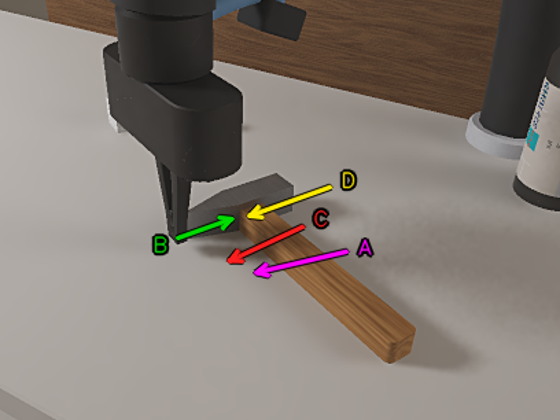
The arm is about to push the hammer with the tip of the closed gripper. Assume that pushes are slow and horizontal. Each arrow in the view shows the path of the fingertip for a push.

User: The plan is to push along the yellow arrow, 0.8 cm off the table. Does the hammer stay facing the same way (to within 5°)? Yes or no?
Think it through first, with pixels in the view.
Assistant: The push goes from (330, 187) to (249, 215).
In the view, it goes mostly left.
The center of mass is at (252, 211).
The push's line passes through the center of mass.
Pushing left, through the center of mass, slides it with almost no turn.
Answer: Yes
